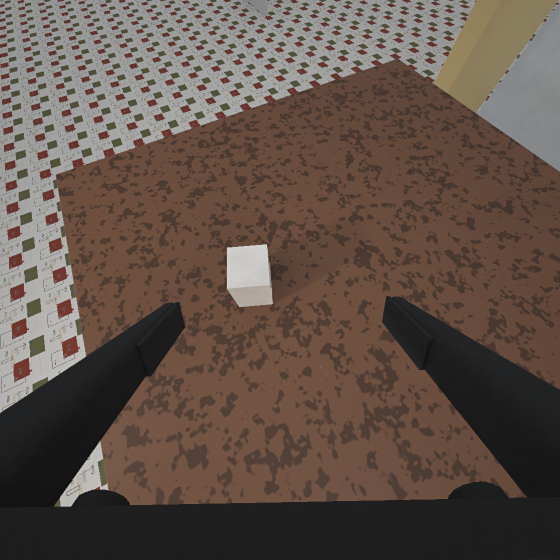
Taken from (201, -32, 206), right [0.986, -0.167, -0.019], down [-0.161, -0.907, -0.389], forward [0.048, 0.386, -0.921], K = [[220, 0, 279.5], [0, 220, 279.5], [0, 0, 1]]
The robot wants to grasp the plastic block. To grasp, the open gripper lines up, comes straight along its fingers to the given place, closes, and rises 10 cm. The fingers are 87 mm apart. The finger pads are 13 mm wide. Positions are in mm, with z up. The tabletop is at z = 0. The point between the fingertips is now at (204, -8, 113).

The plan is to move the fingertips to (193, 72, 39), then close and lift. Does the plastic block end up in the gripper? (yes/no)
yes

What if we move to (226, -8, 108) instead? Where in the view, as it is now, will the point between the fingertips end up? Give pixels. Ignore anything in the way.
(329, 306)

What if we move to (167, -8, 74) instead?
(220, 339)
